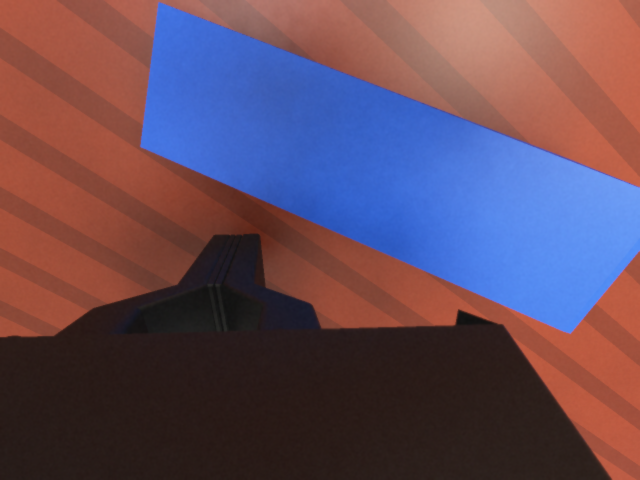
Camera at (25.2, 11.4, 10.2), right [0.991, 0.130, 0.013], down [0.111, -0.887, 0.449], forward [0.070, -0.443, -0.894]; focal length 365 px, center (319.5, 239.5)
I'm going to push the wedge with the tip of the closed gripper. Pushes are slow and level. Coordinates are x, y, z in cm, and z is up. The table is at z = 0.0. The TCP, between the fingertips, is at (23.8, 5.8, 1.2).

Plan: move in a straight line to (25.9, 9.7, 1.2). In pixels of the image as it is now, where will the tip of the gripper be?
(334, 141)

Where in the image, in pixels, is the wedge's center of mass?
(421, 182)

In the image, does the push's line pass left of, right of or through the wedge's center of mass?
Left of it

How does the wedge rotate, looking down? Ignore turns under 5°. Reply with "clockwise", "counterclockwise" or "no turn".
clockwise

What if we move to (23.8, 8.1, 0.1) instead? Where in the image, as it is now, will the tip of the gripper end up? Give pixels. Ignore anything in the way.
(250, 178)
